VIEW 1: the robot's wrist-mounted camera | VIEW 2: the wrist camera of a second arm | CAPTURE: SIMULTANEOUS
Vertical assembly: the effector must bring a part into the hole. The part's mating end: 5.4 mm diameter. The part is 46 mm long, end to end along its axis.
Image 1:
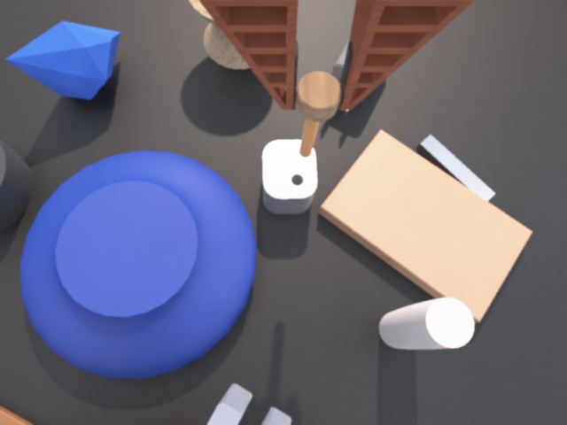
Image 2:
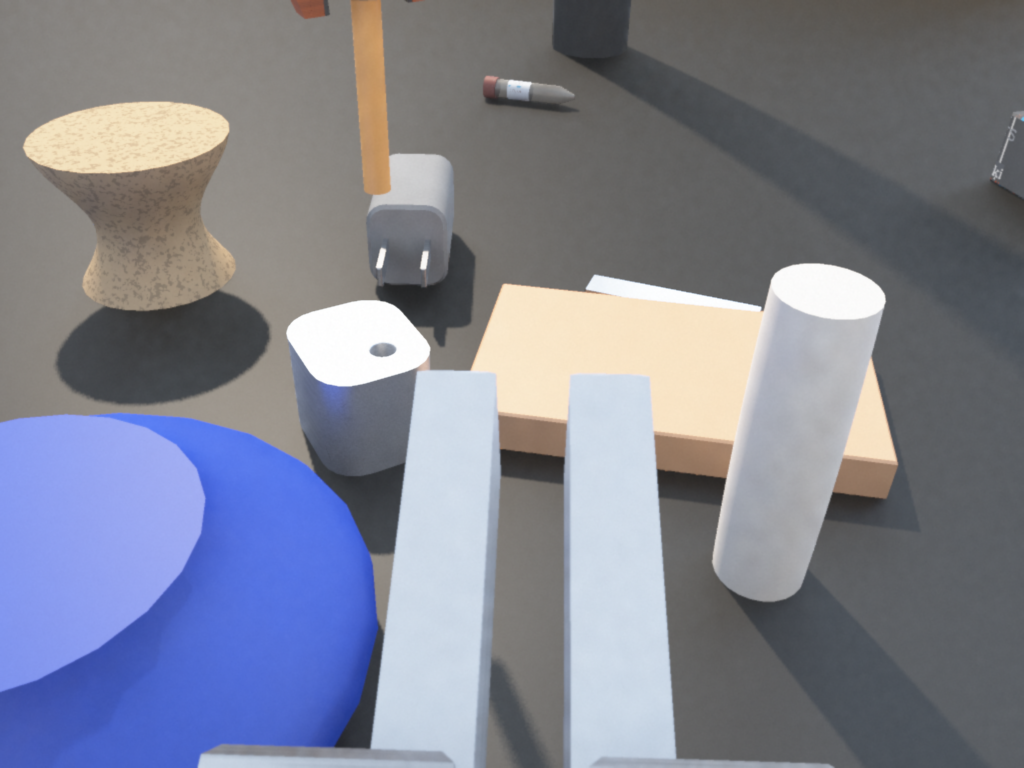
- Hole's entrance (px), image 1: [297, 179]
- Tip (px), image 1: [305, 151]
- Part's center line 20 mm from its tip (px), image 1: [310, 129]
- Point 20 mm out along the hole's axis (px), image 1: [300, 164]
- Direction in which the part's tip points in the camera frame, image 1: [-0.05, 0.30, 0.95]
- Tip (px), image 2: [377, 189]
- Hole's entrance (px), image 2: [382, 349]
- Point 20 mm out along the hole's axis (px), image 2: [377, 273]
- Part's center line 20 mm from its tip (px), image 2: [371, 91]
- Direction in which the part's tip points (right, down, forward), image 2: [-0.02, 0.81, 0.58]
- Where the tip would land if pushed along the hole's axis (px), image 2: [389, 358]
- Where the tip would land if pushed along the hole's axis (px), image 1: [297, 186]

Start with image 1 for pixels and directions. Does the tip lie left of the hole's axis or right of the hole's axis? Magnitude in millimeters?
0.8 mm right

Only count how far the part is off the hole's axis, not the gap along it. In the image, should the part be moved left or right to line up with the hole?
Left

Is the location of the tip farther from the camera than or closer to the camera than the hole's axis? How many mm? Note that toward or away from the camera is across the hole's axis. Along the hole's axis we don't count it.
3.8 mm closer

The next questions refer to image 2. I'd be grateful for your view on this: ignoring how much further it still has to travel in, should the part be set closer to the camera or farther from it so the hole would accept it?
farther

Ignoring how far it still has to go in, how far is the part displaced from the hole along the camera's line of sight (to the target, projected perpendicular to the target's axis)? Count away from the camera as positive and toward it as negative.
-3.7 mm
